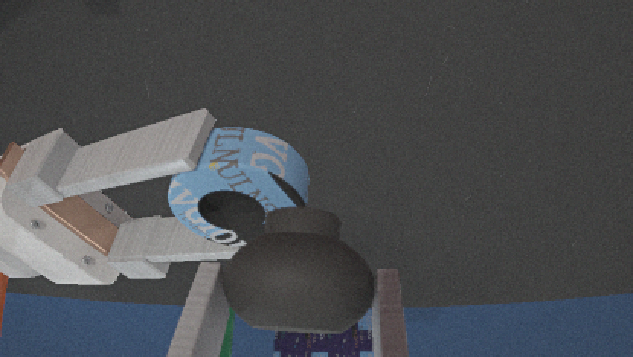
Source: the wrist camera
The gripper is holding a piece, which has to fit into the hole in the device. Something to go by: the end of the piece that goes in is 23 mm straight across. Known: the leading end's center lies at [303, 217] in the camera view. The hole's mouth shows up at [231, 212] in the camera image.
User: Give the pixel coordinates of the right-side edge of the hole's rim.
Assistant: [266, 216]
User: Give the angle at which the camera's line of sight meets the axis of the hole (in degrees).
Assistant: 55°
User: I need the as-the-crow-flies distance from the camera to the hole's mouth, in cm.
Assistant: 16.6 cm
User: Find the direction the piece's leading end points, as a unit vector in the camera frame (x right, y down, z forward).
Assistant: [0.04, -0.95, 0.32]
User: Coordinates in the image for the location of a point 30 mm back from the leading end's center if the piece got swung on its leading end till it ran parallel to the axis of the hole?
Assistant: [296, 306]
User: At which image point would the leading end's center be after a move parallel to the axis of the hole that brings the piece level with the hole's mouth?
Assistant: [305, 196]
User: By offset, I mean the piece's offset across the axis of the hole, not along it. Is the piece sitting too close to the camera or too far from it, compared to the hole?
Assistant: Too close
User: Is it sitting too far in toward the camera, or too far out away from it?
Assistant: Too far in toward the camera
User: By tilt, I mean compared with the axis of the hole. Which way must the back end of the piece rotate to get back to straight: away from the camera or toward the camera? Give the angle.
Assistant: Toward the camera, 19°
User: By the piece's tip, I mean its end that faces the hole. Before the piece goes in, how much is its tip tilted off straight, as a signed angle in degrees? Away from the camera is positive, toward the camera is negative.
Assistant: -19°
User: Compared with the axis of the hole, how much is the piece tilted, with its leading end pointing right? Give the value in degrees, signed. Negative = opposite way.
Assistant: -2
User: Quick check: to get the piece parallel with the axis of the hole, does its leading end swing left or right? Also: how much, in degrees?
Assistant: Right, 2°
